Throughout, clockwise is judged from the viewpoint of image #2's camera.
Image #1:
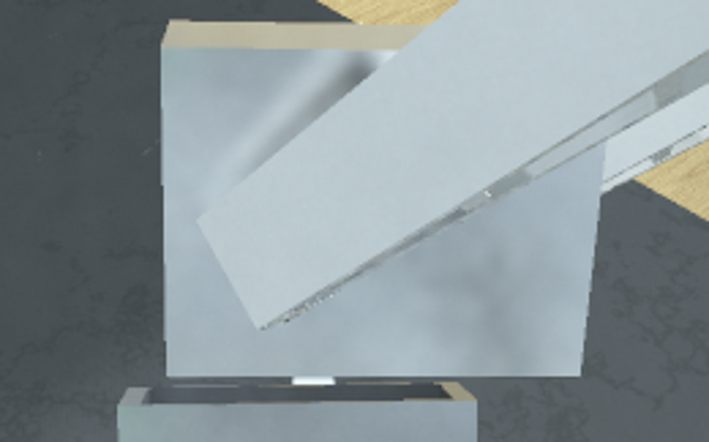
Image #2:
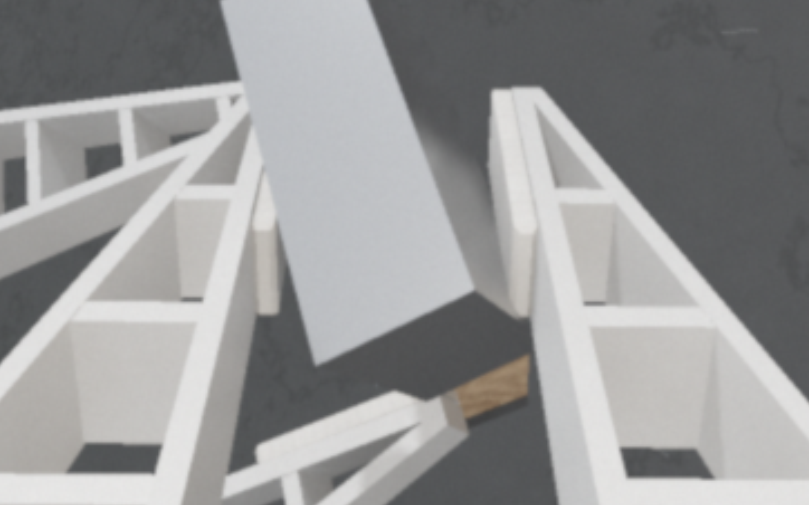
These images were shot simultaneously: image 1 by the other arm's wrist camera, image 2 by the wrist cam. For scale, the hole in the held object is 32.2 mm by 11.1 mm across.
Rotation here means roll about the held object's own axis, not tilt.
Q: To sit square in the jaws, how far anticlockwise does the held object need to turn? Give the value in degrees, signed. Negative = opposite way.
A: -20
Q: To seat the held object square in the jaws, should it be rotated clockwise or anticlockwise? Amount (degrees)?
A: 20 degrees clockwise
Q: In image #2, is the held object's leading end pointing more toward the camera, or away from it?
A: Away
